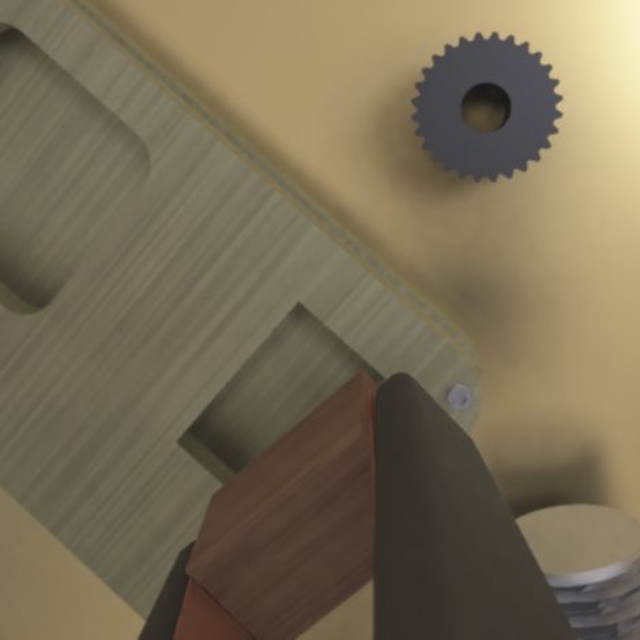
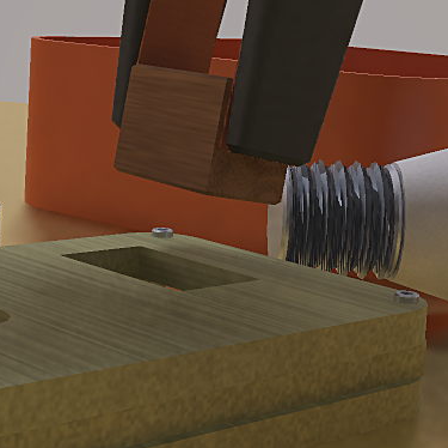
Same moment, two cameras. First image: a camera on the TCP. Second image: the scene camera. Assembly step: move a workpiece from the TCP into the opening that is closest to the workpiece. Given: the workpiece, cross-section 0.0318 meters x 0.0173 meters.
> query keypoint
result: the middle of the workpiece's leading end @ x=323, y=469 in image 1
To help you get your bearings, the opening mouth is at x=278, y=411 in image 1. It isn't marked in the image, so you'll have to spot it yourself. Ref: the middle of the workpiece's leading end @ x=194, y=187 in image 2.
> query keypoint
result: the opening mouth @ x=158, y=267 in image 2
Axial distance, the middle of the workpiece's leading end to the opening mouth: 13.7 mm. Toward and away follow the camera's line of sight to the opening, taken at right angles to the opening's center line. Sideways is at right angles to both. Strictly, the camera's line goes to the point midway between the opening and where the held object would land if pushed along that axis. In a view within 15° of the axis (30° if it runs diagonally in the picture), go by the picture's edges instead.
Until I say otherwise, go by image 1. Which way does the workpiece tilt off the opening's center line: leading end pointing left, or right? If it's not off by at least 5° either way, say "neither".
Left
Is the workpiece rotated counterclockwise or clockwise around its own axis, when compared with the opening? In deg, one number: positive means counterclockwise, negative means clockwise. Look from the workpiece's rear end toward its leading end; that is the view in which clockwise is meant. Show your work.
Across its leading end, its midline runs from x=289, y=434 to x=357, y=504
Matched to the opening, that would run from x=284, y=439 to x=362, y=500
So it's rolled about 7° clockwise
=> -7
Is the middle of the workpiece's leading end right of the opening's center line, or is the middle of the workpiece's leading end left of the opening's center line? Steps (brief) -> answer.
Leading end at x=323, y=469, opening at x=278, y=411
Gap along the axis ≈ 13.7 mm
Pushed straight in, it lands at x=336, y=439
Its miss has a component of 64.9 px right
Scale that way ≈ 5.81 px/mm
Offset = 64.9 / 5.81 = 11.2 mm
=> Right
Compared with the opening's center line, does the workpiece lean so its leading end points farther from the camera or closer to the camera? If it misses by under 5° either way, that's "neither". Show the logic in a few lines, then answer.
Leading end at x=323, y=469
20 mm back along its center line: x=315, y=544
If it were straight, that would be at x=299, y=527
The difference has a component of 7.3 px farther from the camera
At about 7.02 px/mm, that's 7.3 / 7.02 = 1.0 mm
Its rear end leans asin(1.0 / 20) = 3° that way, so its leading end points closer to the camera
=> neither
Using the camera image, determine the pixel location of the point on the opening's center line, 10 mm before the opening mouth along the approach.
x=264, y=430
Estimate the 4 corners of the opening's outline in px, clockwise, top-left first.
x=298, y=301, x=386, y=378, x=258, y=517, x=175, y=441
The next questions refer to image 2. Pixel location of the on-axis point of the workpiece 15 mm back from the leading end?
x=208, y=109
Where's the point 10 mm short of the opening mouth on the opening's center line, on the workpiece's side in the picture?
x=161, y=213
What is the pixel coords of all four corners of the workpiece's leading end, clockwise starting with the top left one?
x=118, y=171, x=183, y=180, x=274, y=205, x=206, y=195
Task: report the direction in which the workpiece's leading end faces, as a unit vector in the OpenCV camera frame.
[-0.18, 0.98, 0.02]
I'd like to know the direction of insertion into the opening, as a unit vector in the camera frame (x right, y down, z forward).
[-0.06, 0.99, 0.11]
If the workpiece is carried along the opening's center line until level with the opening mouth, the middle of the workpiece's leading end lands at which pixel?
x=190, y=258
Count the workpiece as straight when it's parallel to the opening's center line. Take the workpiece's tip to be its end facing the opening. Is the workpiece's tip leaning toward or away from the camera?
It's leaning toward the camera.
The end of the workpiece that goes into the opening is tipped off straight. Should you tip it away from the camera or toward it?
away
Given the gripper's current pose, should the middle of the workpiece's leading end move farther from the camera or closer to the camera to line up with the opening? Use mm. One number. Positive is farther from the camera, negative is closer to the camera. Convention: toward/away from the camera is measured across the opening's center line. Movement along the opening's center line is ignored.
-9.5
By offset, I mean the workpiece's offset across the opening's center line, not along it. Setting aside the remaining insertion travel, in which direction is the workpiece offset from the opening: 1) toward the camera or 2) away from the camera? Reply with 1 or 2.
2
